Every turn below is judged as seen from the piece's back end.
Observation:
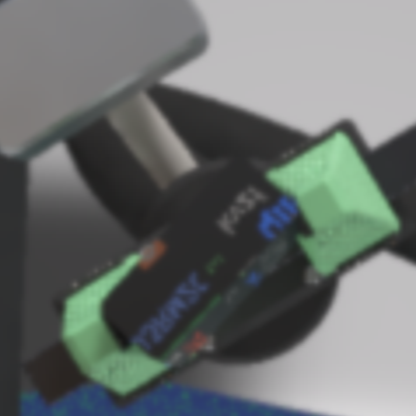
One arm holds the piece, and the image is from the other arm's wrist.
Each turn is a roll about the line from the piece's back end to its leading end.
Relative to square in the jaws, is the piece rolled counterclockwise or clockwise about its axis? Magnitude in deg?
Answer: 17 degrees clockwise
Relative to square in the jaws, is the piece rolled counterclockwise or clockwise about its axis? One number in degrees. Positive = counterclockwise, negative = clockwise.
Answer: -17
